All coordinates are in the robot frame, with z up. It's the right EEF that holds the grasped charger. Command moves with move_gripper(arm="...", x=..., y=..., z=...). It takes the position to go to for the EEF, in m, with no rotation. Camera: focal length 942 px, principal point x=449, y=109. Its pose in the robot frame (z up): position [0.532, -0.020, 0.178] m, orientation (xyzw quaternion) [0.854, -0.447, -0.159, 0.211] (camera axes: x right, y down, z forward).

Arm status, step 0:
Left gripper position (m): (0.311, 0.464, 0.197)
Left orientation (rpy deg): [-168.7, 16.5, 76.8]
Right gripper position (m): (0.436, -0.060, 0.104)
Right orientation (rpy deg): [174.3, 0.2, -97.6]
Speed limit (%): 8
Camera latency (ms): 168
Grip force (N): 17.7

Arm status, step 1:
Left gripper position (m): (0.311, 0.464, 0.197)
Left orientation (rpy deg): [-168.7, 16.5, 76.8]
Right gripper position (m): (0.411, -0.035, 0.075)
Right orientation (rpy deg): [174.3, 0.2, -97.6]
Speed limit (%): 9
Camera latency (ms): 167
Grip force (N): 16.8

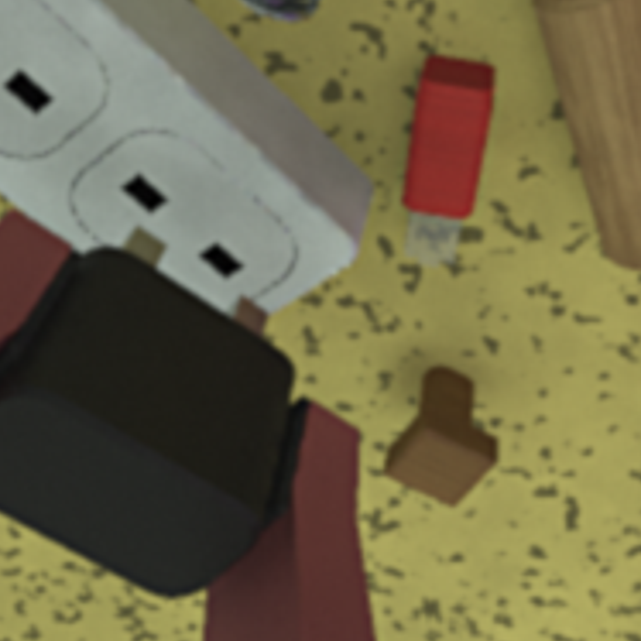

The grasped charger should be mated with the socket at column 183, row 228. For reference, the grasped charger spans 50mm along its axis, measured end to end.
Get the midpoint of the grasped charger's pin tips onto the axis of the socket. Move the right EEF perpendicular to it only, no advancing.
move_gripper(arm="right", x=0.393, y=-0.030, z=0.075)
